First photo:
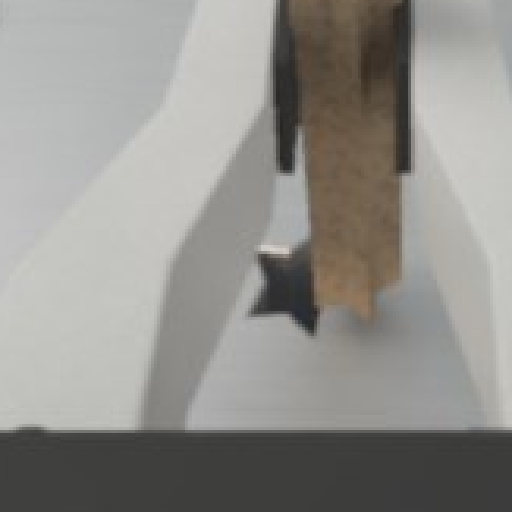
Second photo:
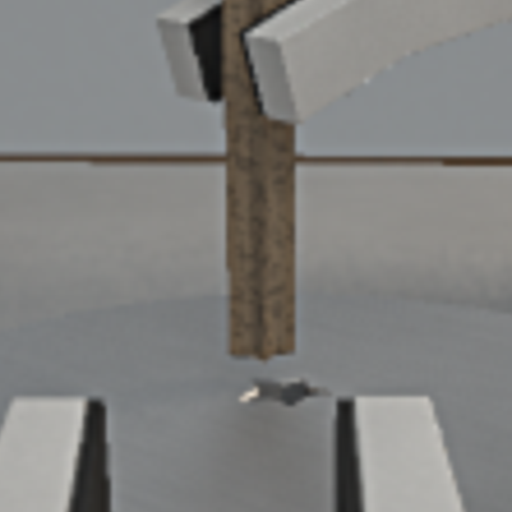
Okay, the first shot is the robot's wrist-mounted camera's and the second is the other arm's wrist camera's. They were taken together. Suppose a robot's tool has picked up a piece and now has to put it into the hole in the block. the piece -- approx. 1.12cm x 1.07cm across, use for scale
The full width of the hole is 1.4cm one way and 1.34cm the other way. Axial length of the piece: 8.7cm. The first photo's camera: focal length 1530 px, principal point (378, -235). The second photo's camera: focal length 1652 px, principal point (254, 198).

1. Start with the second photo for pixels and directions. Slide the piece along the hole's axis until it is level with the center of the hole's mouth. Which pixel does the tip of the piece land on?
(261, 378)

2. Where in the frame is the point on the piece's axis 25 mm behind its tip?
(259, 207)

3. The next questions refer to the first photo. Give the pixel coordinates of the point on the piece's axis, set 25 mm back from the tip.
(350, 178)

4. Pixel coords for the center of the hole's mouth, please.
(298, 282)

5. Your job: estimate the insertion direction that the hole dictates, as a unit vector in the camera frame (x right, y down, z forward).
[-0.05, 0.66, 0.75]

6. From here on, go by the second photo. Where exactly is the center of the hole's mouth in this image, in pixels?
(284, 390)

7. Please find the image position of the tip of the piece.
(260, 352)

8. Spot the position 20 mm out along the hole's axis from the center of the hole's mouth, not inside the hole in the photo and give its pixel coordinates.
(283, 270)

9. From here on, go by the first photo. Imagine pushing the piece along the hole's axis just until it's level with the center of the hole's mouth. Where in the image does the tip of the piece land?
(354, 296)

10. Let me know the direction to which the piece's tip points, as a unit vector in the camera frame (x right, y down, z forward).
[0.01, 0.71, 0.71]

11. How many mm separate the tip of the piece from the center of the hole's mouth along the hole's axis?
4.5 mm

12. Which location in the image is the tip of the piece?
(355, 281)

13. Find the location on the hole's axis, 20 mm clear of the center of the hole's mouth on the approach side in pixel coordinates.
(300, 212)

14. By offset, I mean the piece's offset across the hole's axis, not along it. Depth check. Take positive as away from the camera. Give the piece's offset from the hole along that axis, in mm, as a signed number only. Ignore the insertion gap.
-1.4

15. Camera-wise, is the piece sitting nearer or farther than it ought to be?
nearer

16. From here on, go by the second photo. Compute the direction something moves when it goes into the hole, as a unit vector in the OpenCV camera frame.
[0.01, 0.98, 0.20]

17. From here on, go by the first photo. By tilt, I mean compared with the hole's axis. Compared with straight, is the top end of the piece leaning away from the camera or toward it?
Away

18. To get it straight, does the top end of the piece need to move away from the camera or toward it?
Toward
